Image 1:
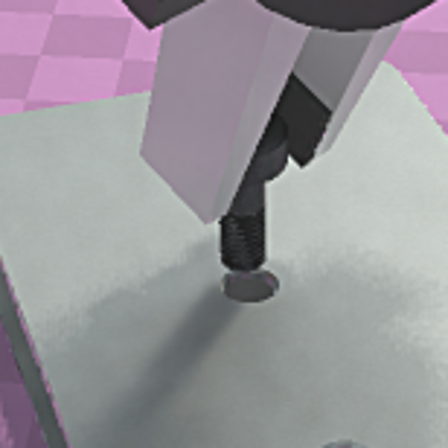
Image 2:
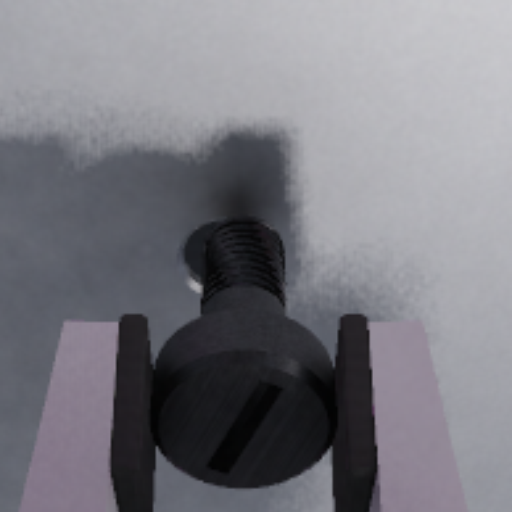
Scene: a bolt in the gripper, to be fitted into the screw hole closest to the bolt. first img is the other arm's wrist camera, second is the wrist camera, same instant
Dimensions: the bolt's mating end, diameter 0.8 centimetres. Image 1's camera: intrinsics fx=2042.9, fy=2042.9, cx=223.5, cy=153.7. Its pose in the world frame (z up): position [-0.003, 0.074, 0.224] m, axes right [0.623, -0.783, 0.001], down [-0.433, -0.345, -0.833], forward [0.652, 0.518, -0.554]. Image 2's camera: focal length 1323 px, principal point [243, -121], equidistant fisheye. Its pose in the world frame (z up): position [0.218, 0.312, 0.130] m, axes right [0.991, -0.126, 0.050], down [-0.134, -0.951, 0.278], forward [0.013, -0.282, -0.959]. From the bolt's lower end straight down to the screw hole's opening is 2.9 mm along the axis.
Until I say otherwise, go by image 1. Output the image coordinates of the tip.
[243, 258]

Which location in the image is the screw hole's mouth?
[249, 284]

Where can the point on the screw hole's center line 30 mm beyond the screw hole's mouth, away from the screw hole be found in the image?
[251, 134]

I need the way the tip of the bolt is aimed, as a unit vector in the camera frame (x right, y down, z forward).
[0.02, 0.81, 0.59]

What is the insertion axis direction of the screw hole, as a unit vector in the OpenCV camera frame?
[0.00, 0.83, 0.55]

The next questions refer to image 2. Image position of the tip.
[243, 247]

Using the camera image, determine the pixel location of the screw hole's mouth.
[226, 259]

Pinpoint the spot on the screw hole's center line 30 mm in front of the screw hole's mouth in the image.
[240, 453]

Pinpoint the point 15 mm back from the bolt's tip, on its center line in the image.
[243, 339]

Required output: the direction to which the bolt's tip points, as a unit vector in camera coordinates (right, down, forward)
[0.00, -0.30, 0.96]

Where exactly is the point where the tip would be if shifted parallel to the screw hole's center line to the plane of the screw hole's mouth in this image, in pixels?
[242, 232]

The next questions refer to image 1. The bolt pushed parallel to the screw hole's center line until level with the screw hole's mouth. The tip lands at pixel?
[243, 272]

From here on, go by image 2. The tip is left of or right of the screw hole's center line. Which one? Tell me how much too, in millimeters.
1.8 mm right

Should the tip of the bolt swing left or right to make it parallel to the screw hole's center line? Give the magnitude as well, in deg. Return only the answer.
3 degrees left

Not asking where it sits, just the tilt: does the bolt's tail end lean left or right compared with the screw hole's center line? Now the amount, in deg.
3 degrees left

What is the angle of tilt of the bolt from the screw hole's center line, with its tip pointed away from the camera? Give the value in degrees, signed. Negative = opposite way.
-1

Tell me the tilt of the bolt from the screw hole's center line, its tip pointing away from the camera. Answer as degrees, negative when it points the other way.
-1

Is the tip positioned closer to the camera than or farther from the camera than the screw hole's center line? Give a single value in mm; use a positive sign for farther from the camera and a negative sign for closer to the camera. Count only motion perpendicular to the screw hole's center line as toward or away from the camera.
-3.1

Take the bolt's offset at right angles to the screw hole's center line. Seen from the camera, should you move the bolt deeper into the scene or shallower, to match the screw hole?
Deeper

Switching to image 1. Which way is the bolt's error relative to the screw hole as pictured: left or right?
Left

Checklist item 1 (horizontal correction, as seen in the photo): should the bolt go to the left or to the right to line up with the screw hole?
Right
